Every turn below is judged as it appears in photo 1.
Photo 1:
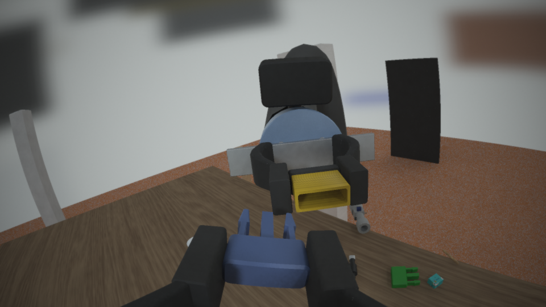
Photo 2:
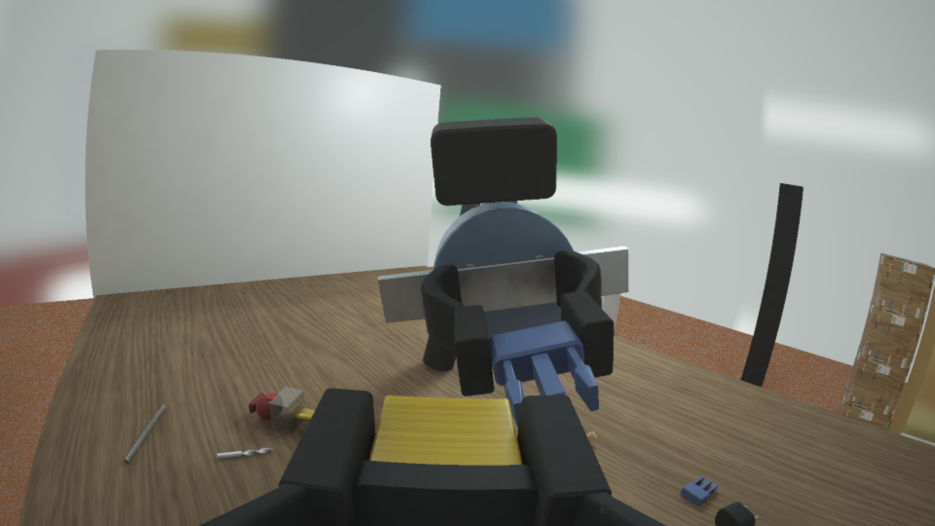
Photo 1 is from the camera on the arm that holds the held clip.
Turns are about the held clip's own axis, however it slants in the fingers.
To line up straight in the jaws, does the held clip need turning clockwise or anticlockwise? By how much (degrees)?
3.8 degrees anticlockwise
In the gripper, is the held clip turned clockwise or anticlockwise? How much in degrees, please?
3.8 degrees clockwise
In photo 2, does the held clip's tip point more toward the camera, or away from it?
Toward
